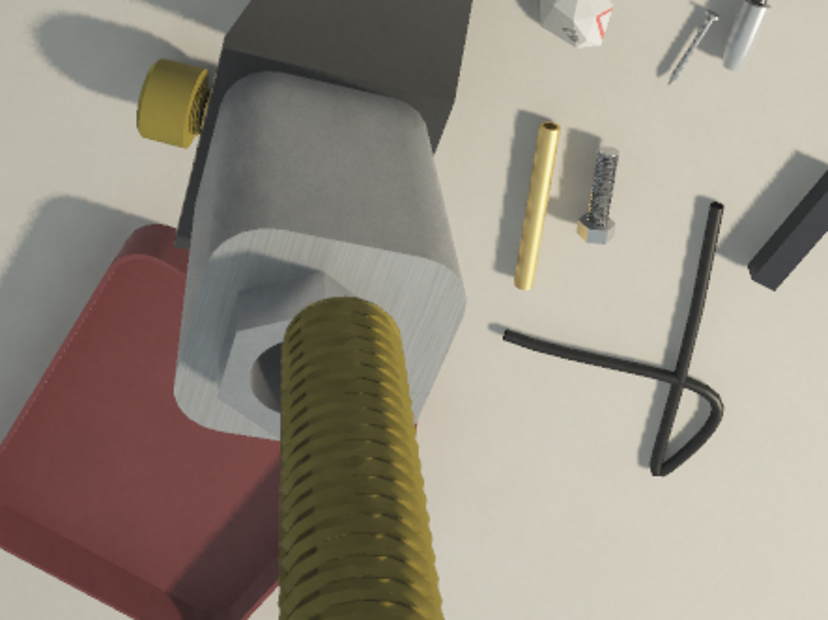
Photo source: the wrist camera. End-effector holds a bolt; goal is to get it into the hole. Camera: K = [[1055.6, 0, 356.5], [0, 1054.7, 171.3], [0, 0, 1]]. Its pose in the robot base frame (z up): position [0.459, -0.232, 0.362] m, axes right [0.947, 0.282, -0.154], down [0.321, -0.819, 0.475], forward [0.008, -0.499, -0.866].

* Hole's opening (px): x=302, y=378
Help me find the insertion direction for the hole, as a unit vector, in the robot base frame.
[-0.23, 0.00, -0.97]
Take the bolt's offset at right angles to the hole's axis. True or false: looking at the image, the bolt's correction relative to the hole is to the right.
False
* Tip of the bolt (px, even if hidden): x=341, y=342
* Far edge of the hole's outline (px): x=304, y=416
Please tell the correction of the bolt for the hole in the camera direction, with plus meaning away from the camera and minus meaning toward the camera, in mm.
+27.5 mm
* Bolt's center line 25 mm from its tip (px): x=348, y=449
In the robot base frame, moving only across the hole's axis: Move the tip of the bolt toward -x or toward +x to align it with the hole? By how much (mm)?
1.3 mm +x
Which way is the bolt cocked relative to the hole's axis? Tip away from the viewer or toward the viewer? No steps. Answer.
Away
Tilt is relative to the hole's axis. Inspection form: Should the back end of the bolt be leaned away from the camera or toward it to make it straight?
The back end should be leaned 4° away from the camera.
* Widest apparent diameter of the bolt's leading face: 110 px
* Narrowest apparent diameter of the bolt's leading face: 88 px
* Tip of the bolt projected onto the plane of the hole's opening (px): x=335, y=264
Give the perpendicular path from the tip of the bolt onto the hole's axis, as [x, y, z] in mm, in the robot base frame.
[1.3, -28.4, -0.3]
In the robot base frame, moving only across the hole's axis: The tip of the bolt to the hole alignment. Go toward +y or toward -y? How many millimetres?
28.4 mm -y
